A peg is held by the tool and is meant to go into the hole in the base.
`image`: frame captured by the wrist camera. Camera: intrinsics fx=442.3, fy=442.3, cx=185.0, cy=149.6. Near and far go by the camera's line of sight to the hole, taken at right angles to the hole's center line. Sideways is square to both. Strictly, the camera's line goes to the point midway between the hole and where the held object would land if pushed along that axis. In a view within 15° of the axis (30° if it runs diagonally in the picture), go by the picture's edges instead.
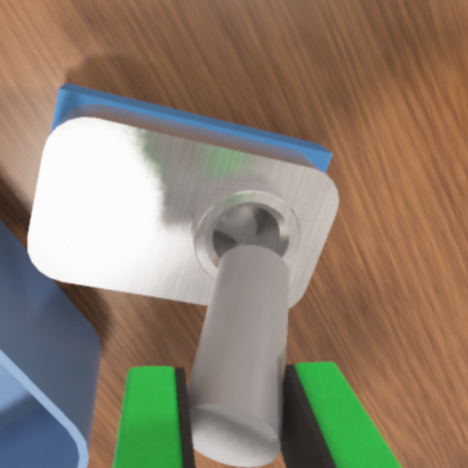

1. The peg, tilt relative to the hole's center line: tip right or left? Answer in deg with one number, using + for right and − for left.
+21.8
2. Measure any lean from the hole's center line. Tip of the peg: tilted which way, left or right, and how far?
21.8° to the right
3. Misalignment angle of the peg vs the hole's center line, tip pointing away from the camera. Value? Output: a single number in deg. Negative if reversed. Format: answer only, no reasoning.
-2.9
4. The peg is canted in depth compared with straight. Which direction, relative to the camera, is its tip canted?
Toward the camera
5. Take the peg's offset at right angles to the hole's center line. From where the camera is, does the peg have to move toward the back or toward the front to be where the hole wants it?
front
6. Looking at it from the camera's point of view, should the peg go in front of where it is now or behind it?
front
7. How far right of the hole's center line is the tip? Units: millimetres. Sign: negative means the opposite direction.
-1.8
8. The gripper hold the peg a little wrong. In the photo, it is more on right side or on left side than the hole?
Left side
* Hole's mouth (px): (247, 241)
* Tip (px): (253, 272)
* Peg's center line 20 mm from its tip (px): (243, 340)
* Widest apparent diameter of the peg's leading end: 72 px
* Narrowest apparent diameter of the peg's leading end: 52 px
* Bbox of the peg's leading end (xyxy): [218, 244, 290, 298]
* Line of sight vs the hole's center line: 32.3°
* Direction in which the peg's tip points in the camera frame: [0.24, -0.47, 0.85]
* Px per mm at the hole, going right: 3.8
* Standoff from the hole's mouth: 7.5 mm
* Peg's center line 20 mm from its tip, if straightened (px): (276, 328)
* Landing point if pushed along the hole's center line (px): (247, 256)
